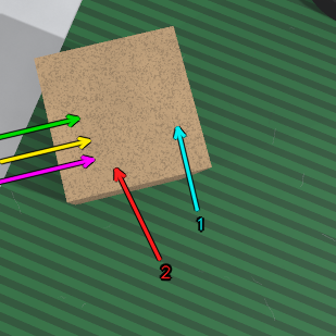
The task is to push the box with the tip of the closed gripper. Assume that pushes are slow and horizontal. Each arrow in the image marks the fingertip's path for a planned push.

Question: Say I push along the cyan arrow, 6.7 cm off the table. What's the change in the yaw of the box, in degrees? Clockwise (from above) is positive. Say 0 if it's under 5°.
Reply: -35

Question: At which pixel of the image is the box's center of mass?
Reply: [118, 127]

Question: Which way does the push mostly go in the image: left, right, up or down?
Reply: up

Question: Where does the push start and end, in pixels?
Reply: From [197, 209] to [177, 128]
